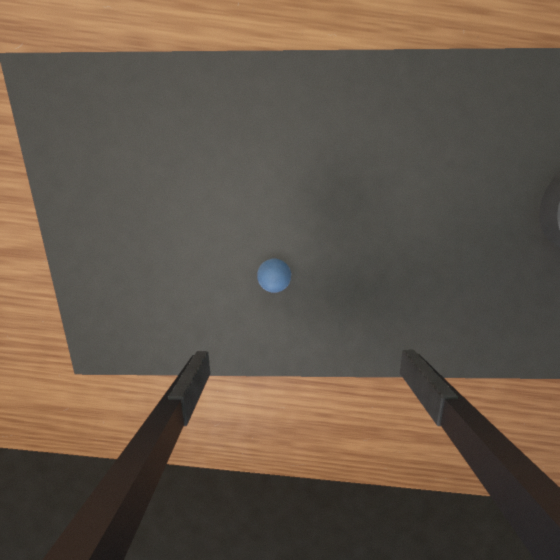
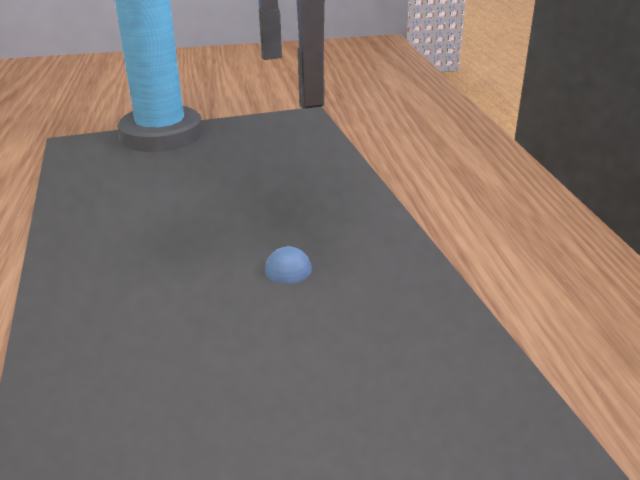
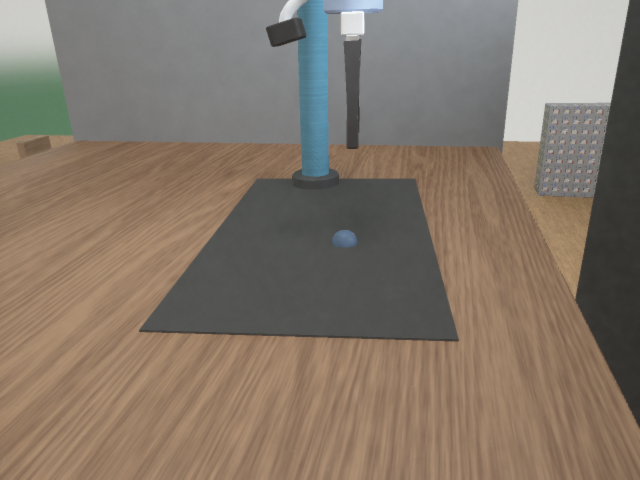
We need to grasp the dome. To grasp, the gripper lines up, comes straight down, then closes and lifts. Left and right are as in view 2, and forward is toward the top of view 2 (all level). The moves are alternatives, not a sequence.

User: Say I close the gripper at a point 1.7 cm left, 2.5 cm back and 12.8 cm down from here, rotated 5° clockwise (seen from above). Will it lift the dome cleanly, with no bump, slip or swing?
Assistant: No.

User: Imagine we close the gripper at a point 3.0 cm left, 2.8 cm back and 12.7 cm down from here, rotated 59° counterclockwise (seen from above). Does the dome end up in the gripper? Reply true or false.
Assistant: false
